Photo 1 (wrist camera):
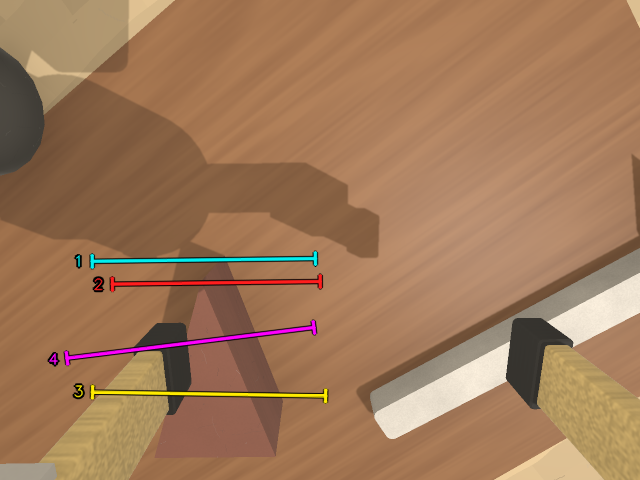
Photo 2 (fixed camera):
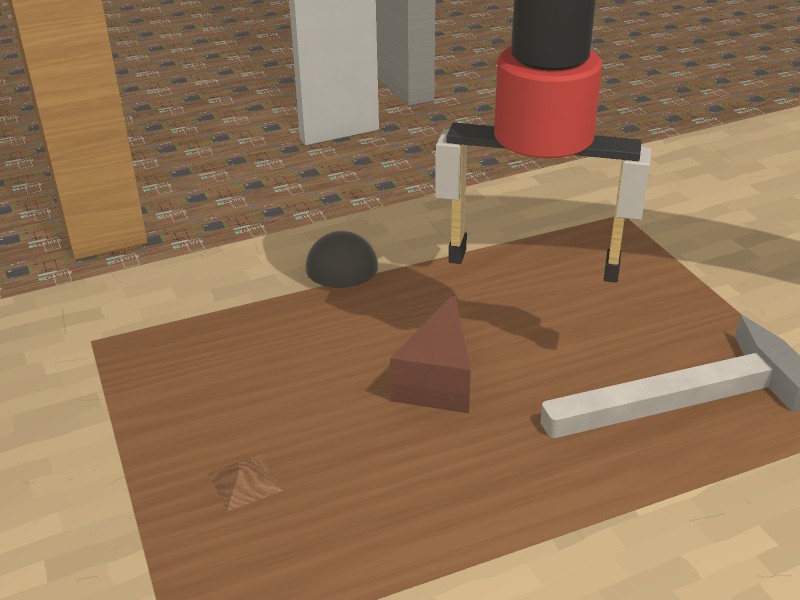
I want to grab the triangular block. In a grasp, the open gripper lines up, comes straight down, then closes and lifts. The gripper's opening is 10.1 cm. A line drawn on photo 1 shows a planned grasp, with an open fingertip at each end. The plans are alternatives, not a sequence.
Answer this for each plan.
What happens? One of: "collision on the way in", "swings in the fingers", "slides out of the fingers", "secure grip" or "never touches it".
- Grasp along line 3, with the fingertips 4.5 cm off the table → never touches it
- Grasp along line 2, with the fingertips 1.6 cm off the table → secure grip
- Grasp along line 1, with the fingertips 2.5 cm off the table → secure grip
